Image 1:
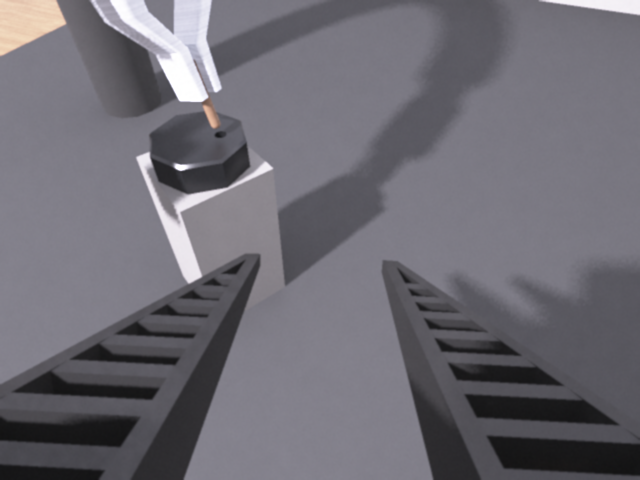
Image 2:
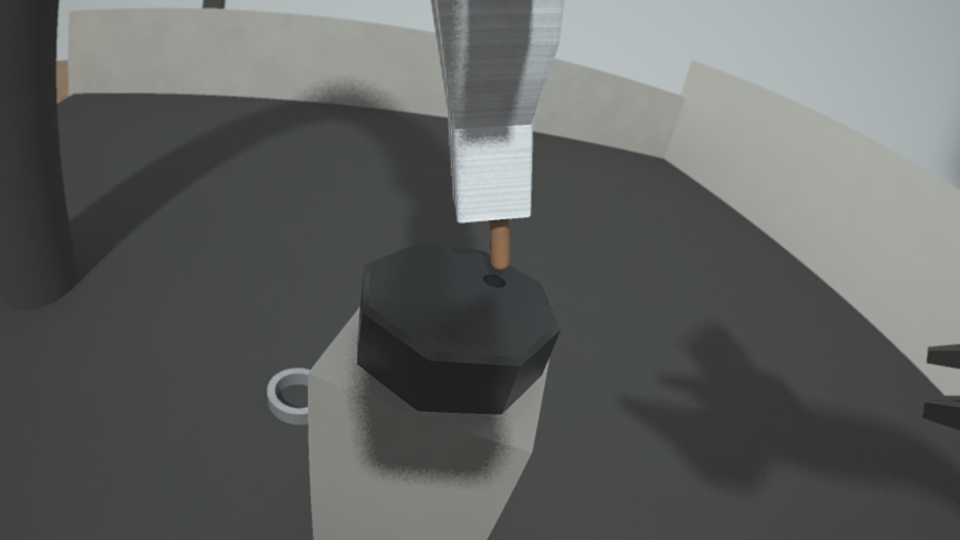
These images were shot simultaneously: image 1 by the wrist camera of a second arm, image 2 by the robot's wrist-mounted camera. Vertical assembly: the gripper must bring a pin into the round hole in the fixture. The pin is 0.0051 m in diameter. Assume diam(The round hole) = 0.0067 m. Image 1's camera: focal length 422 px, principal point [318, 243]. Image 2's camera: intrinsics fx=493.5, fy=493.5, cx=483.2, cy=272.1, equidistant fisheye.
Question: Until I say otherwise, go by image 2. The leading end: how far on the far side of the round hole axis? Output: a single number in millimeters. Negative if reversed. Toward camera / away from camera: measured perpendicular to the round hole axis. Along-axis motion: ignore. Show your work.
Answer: Image 2: leading end at [500, 268], round hole at [494, 280]
Image 1: leading end at [217, 128], round hole at [220, 134]
Let g be the gap along the axis, d the offset away from image 2's camera, and s the offset to the right in image 2
s ≈ 0.5 mm
In image 2 it looks 3.6 mm out along the axis: 0.86 g + 0.51 d = 3.6
In image 1 it looks -1.0 mm across the axis (right is positive): 0.9 d + 0.43 s = -1.0
Solving: g = 5.0 mm, d = -1.4 mm
=> -1.4
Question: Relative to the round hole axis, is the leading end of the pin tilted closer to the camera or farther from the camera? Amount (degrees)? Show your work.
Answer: Leading end at [500, 268]
10 mm back along its center line: [499, 236]
If it were straight, that would be at [509, 236]
The difference has a component of 1.3 px closer to the camera
At about 1.63 px/mm, that's 1.3 / 1.63 = 0.8 mm
Its back end leans asin(0.8 / 10) = 5° that way, so its leading end points farther from the camera
=> farther, 5 degrees
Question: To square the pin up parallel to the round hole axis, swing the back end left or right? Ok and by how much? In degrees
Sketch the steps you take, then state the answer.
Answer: Leading end at [500, 268]
10 mm back along its center line: [499, 236]
If it were straight, that would be at [509, 236]
The difference has a component of 9.6 px left
At about 3.82 px/mm, that's 9.6 / 3.82 = 2.5 mm
Its back end leans asin(2.5 / 10) = 14° that way, so its leading end points right
=> right, 14 degrees
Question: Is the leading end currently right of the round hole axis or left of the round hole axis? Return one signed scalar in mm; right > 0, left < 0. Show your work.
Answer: Leading end at [500, 268], round hole at [494, 280]
Gap along the axis ≈ 5.0 mm
Pushed straight in, it lands at [495, 283]
Its miss has a component of 1.9 px right
Scale that way ≈ 3.6 px/mm
Offset = 1.9 / 3.6 = 0.5 mm
=> 0.5
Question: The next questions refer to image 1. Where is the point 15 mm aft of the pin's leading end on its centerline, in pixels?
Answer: [206, 101]
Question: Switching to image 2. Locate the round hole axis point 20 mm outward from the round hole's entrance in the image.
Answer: [513, 217]
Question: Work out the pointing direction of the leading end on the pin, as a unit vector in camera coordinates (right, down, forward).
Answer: [0.03, 0.84, 0.54]
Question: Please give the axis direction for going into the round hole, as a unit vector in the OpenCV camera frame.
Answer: [-0.23, 0.83, 0.50]
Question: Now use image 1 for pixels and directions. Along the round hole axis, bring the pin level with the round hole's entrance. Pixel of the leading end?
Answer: [218, 135]
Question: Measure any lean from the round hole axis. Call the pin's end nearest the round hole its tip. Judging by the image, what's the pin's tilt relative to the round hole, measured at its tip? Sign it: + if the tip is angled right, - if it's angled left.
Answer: 10°
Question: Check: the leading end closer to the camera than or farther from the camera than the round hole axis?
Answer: closer
